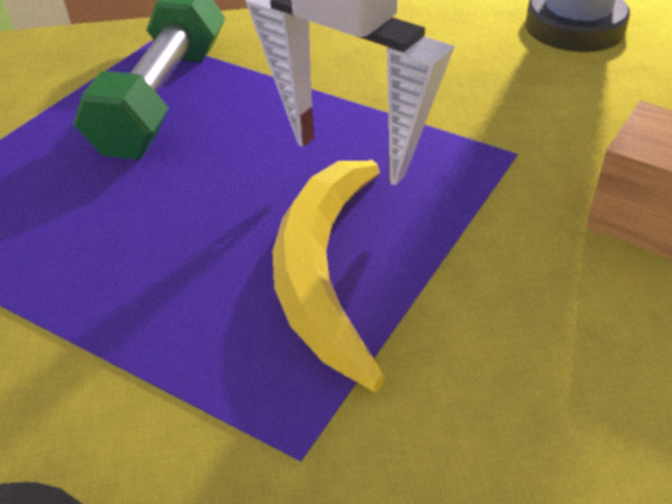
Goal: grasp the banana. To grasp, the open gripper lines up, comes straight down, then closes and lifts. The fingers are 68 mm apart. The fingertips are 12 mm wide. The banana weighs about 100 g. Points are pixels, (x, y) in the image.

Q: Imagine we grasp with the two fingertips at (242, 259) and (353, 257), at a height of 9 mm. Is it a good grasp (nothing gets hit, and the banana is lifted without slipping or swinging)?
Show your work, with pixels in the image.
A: Way in: clear.
The fingers overlap it by 19 mm from their tips.
Width at the pads: 32 mm
Once gripped, the pads press on it head-on.
Weight: about 100 g
Center of mass: (318, 252), 11 mm horizontally from the middle of where it's gripped
The pads can hold that.
Answer: Yes
